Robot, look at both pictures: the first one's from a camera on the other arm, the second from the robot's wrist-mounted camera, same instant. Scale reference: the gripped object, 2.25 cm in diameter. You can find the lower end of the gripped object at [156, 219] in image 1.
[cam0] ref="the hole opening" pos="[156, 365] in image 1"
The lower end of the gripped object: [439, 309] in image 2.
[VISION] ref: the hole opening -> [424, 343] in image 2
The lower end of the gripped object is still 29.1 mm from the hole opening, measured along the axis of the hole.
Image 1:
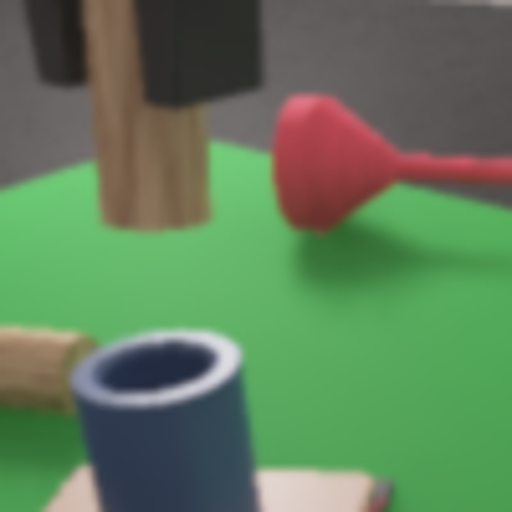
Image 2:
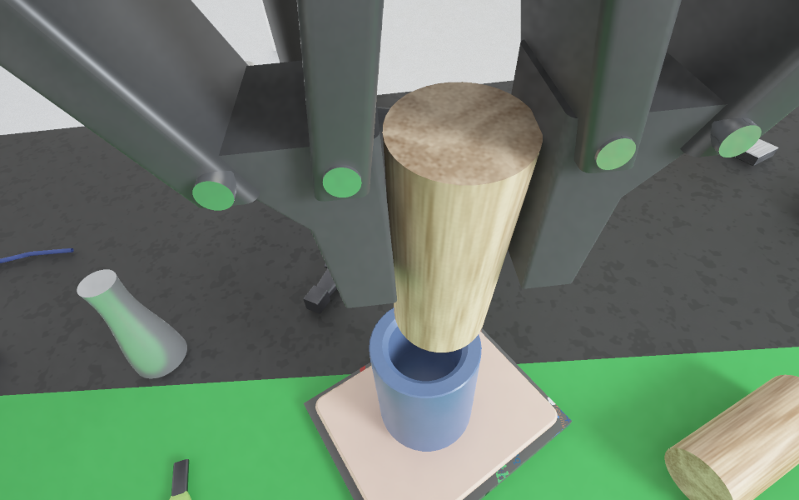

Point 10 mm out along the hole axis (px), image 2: [424, 325]
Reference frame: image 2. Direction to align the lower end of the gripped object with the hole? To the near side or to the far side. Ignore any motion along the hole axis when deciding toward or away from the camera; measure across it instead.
Far side
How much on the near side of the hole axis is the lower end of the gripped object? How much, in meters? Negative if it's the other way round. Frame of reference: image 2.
+0.0079
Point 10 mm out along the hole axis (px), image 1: [148, 322]
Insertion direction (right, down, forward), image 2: [0.05, 0.69, 0.72]
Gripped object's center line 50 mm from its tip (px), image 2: [458, 157]
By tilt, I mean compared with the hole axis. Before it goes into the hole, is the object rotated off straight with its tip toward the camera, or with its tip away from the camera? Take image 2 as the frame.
It's rotated with its tip away from the camera.
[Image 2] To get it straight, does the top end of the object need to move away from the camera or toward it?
Away
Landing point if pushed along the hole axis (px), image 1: [178, 348]
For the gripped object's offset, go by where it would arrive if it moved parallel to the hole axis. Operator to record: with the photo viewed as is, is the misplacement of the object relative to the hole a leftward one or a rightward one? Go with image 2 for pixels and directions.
Rightward
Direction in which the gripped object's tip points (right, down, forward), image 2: [0.02, 0.58, 0.81]
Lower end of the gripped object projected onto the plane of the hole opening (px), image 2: [437, 366]
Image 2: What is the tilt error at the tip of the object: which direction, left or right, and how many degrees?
Left, 2°
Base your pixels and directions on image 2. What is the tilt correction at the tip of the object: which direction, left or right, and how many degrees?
Right, 2°
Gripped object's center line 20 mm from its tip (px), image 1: [150, 120]
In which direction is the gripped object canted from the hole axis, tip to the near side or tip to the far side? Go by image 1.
Near side
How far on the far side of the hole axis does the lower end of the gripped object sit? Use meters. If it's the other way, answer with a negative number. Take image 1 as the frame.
+0.0072
